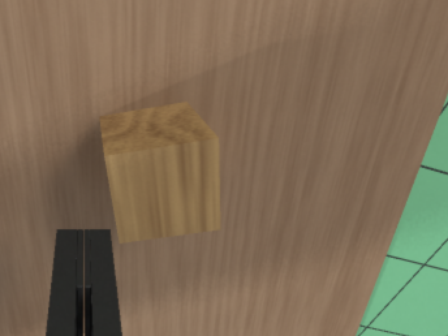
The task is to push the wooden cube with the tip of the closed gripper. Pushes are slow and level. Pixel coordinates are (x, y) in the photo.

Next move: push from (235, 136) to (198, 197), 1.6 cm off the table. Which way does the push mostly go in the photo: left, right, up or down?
down

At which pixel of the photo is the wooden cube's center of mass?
(155, 168)

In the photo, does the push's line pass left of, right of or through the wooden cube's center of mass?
Right of it

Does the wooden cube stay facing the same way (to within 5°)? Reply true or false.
false
